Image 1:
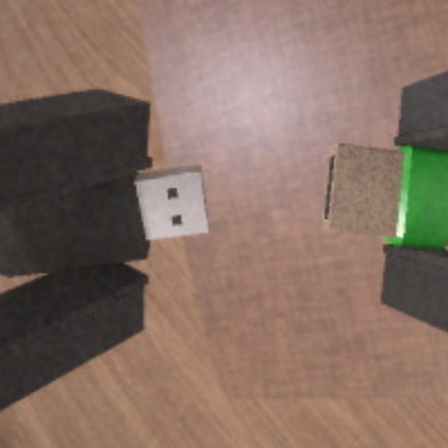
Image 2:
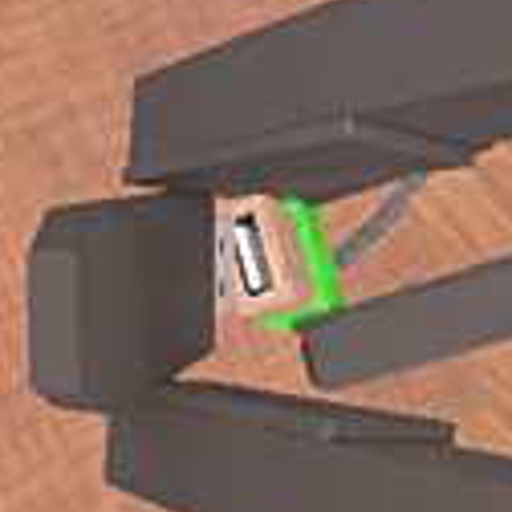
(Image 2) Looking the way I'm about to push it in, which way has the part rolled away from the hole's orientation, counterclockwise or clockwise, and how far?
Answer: Clockwise, 22°.
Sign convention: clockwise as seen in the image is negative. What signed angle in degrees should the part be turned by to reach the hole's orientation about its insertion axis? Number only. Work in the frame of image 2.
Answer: 22
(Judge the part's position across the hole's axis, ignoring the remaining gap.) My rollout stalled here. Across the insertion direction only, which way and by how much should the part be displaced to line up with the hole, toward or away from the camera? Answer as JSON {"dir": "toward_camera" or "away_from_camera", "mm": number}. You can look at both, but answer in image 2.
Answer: {"dir": "away_from_camera", "mm": 5}
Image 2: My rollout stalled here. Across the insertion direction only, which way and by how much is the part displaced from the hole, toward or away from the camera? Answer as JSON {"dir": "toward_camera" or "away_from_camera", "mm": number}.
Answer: {"dir": "toward_camera", "mm": 5}
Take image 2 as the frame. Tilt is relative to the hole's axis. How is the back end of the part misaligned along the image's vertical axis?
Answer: Tilted down
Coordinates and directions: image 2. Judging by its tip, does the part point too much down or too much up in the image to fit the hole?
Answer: up
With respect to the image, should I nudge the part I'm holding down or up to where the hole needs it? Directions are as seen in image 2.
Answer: up
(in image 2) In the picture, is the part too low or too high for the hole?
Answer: It's too low in the picture.
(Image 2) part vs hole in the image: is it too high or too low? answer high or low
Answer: low
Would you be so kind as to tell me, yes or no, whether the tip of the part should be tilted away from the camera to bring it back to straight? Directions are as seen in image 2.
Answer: No
